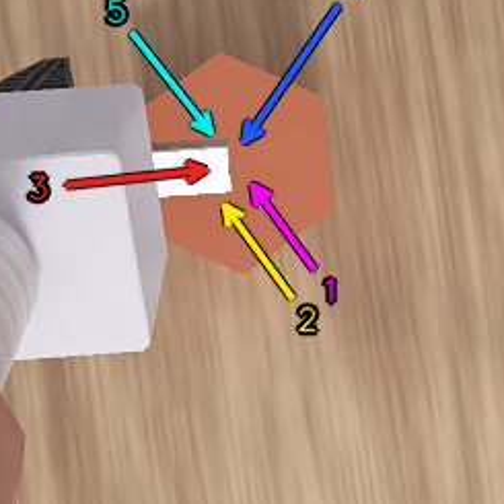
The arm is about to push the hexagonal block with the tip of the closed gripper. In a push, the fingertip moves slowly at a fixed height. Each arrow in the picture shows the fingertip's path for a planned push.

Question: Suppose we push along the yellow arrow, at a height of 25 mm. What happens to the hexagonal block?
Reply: It slides, and turns clockwise by about 20° (seen from above).
